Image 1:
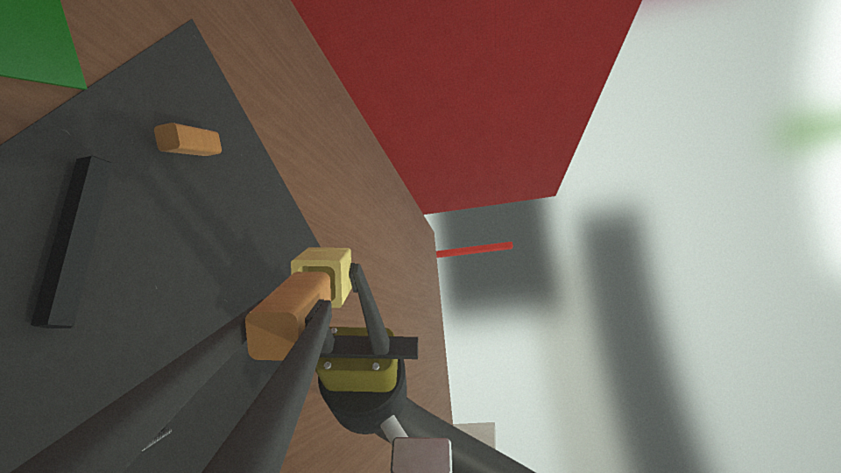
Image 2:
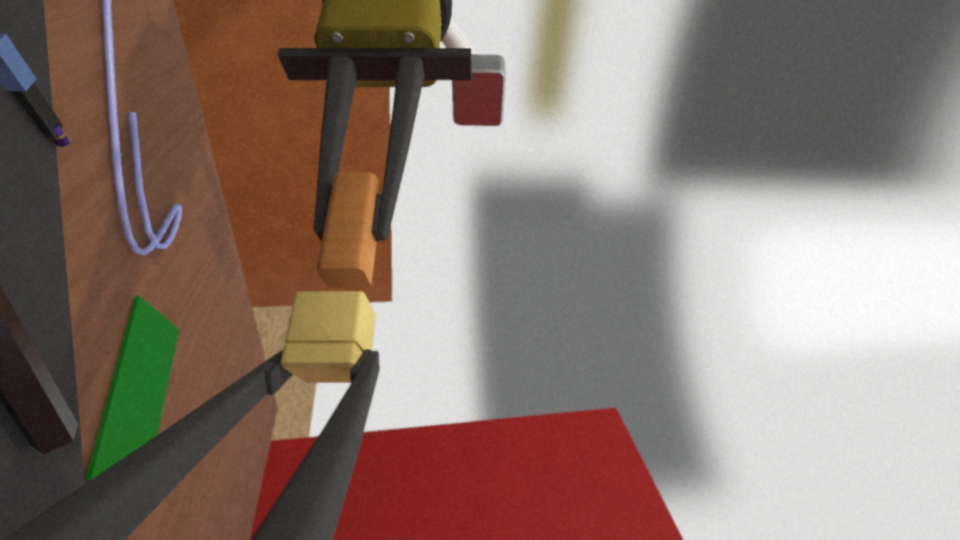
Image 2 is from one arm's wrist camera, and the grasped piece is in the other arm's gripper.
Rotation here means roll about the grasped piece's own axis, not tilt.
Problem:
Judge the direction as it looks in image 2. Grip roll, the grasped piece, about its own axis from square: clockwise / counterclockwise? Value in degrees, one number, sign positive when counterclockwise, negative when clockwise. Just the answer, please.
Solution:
0

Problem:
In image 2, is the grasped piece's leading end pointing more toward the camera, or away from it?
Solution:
toward
